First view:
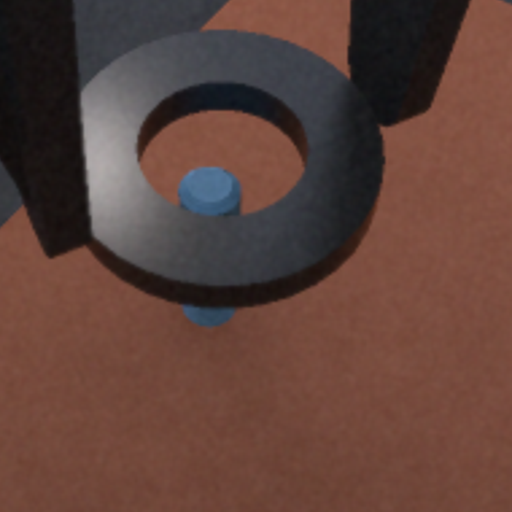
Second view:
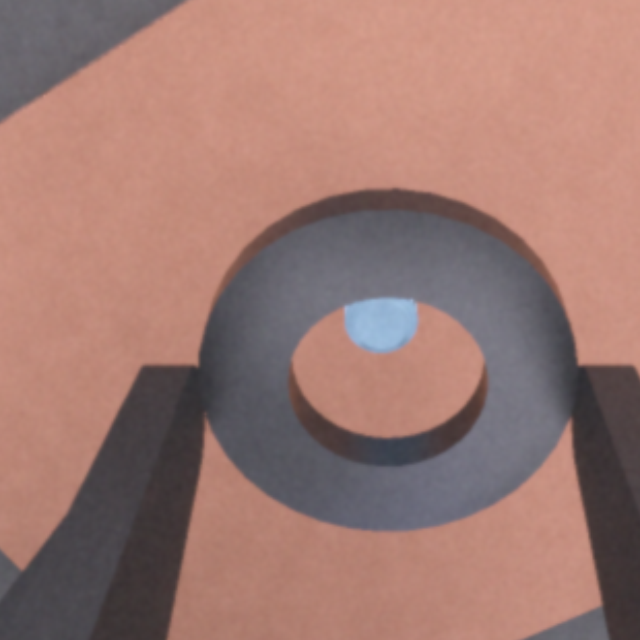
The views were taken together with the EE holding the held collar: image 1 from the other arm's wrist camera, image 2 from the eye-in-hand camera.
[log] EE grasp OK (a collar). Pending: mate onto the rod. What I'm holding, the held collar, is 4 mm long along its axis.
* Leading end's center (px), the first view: (221, 173)
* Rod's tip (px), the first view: (210, 184)
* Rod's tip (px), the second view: (381, 325)
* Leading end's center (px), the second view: (388, 359)
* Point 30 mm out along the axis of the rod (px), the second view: (387, 536)
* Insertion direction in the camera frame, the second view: [-0.02, -0.53, 0.85]
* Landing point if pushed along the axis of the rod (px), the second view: (387, 341)
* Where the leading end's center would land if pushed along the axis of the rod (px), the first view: (221, 193)
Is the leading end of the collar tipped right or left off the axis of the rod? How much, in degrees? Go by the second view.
Right, 1°
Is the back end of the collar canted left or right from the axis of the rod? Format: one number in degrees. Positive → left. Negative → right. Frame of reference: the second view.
1
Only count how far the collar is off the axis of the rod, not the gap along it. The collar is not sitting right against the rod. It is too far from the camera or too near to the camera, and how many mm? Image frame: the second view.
Too far from the camera, by 1.6 mm.
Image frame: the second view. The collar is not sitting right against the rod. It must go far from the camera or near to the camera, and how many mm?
Near to the camera, by 1.6 mm.
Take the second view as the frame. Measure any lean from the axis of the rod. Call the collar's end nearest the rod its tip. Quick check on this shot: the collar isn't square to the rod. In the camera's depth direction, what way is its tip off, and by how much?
Toward the camera, 2°
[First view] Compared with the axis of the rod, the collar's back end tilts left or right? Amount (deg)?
0°
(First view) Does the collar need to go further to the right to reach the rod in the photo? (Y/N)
N
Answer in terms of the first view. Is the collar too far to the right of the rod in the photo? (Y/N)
Y
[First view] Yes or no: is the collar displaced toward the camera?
Yes
